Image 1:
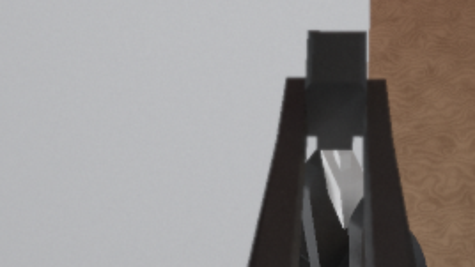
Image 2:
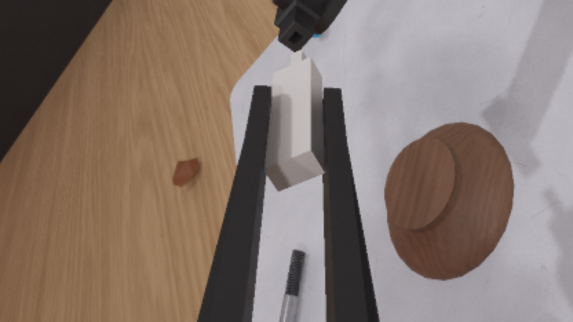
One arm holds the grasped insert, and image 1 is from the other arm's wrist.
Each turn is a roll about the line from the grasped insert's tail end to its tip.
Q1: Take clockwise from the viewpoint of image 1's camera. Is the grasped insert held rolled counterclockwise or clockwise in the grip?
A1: Clockwise
